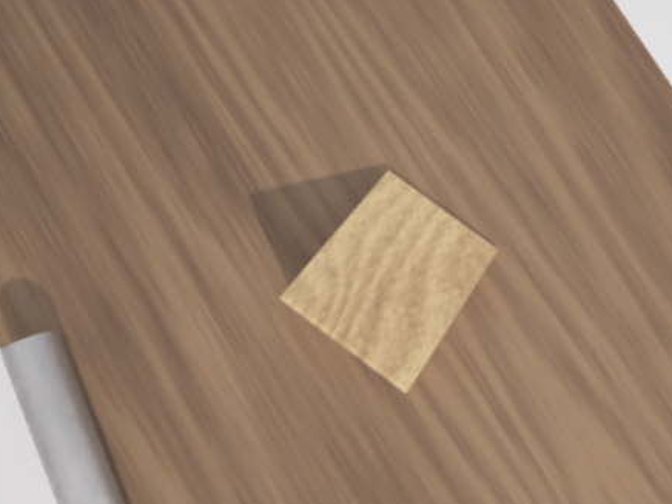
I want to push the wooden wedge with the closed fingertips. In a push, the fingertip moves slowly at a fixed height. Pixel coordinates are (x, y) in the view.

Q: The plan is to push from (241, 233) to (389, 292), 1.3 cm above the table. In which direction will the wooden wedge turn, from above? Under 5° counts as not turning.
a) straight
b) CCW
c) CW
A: a
